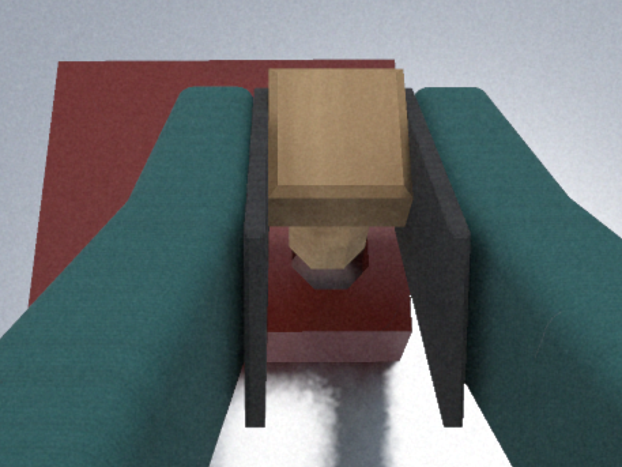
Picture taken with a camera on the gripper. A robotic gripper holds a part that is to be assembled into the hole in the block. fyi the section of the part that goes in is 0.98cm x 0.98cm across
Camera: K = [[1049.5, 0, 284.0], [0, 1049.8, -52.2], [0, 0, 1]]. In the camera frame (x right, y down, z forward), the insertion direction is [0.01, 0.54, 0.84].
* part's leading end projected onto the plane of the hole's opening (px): (323, 265)
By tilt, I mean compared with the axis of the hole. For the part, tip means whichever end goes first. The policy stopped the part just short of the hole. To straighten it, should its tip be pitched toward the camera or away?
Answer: Its tip should be pitched away from the camera.
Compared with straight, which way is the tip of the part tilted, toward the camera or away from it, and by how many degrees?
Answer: Toward the camera, 2°
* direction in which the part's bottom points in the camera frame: [-0.01, 0.56, 0.83]
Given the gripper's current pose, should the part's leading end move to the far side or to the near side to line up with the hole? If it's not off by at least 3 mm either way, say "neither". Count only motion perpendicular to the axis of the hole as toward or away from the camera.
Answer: neither
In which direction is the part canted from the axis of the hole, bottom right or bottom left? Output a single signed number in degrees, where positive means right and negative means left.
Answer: -1
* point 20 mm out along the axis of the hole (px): (334, 205)
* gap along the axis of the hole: 15.6 mm
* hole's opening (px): (330, 250)
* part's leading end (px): (326, 231)
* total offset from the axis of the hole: 2.3 mm
